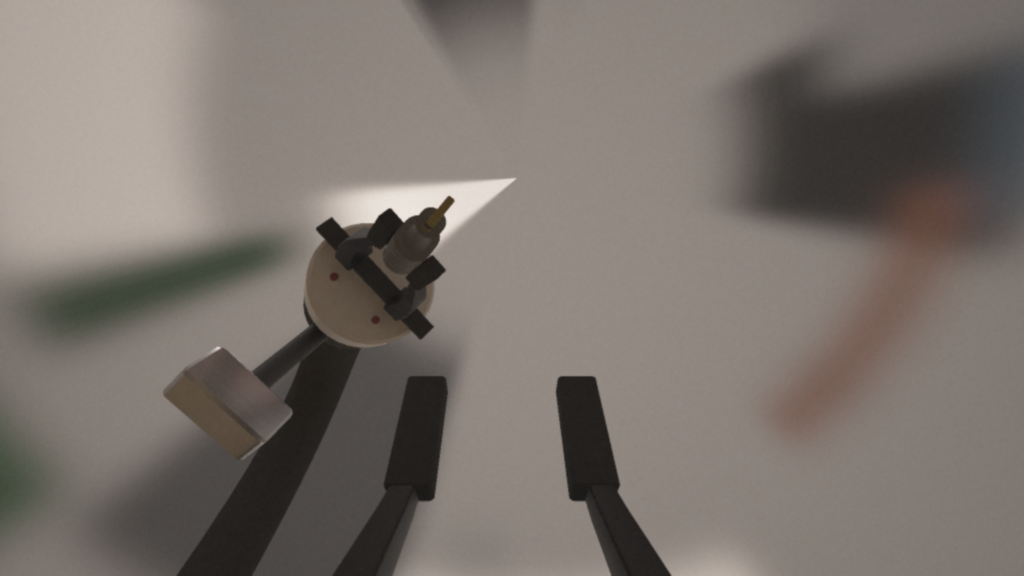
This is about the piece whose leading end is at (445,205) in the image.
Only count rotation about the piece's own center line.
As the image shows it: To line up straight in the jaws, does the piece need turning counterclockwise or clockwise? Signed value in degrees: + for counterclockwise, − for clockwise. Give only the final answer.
-10

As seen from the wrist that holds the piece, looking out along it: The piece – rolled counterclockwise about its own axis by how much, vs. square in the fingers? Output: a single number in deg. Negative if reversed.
-10

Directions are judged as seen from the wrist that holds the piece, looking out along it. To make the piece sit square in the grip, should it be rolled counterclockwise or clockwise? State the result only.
Counterclockwise

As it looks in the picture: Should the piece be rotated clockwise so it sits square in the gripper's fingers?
Yes
